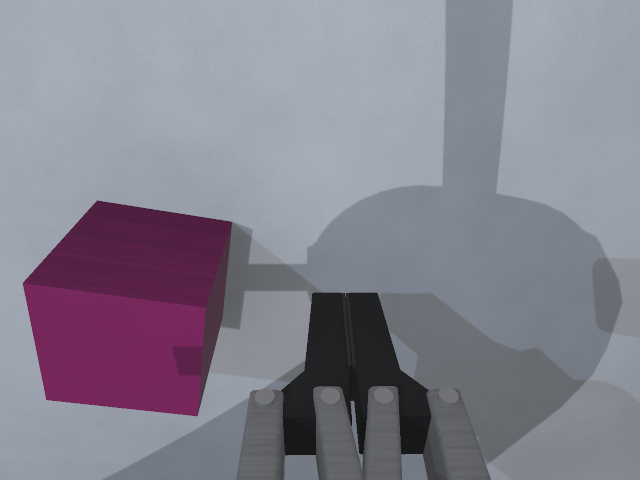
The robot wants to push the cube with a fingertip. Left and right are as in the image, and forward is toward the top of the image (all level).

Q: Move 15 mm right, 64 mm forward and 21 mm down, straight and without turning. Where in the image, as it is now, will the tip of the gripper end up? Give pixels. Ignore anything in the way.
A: (398, 90)

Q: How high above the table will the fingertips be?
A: 12 mm

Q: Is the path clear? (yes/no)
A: yes

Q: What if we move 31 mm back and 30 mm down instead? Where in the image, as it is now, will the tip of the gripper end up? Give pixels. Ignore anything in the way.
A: (337, 319)

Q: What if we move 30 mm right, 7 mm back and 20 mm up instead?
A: (448, 371)

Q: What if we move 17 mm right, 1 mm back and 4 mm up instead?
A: (398, 320)
